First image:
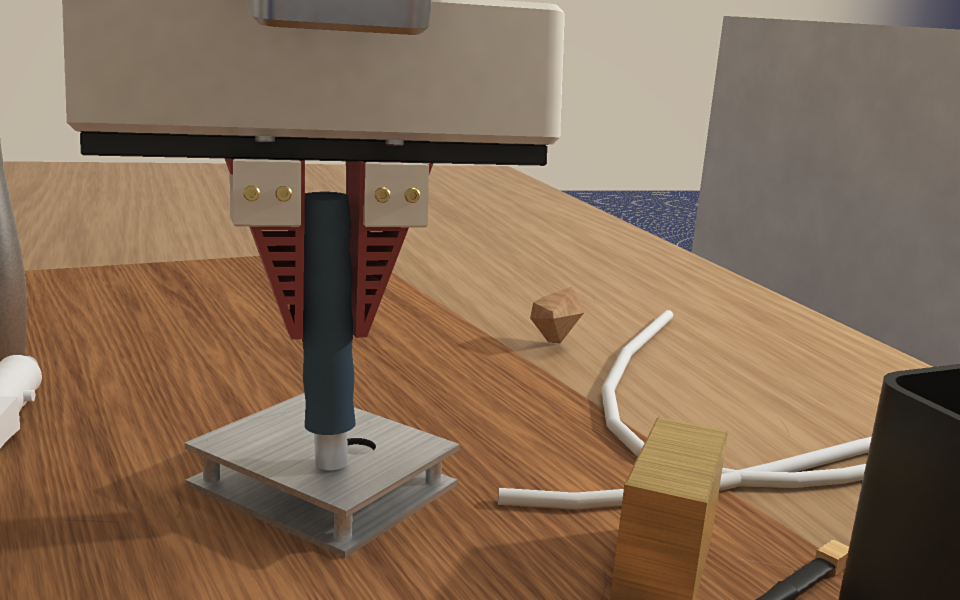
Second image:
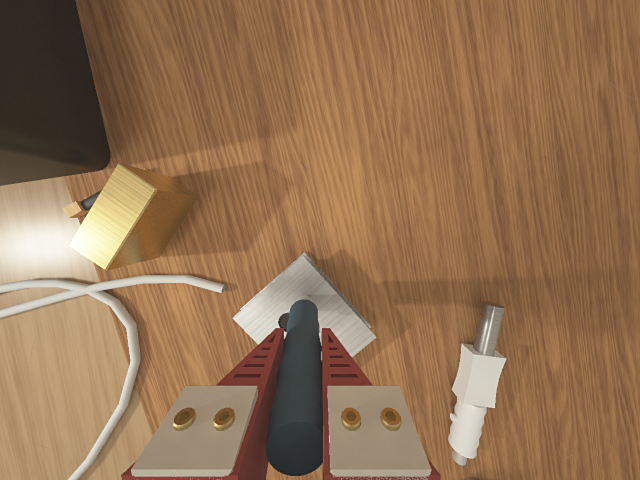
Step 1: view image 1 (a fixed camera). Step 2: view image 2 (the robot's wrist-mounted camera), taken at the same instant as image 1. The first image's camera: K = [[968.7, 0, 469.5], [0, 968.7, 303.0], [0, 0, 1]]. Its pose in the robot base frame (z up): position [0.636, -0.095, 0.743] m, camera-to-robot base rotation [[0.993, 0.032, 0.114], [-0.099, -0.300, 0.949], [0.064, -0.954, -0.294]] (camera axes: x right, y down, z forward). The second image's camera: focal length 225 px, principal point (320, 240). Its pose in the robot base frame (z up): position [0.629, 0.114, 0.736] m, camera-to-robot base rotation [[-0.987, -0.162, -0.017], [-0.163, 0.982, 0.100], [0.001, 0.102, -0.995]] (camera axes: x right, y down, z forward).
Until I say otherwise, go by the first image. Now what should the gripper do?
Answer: Tilt the gripped piece's tail end 2.9° right, pivoting on its tip. Shift the gripped piece 7 mm right and 13 mm to the far side. Then guide it straight in.
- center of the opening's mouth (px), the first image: (356, 446)
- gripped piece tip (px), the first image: (331, 463)
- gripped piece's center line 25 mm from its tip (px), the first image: (328, 383)
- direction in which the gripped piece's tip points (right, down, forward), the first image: [-0.01, 0.96, 0.29]
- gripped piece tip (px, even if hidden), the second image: (304, 303)
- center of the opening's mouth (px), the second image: (288, 322)
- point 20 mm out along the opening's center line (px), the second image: (282, 341)
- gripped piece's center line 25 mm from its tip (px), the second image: (303, 325)
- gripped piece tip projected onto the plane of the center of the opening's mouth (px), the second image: (304, 302)
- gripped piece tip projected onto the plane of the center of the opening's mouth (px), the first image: (331, 465)
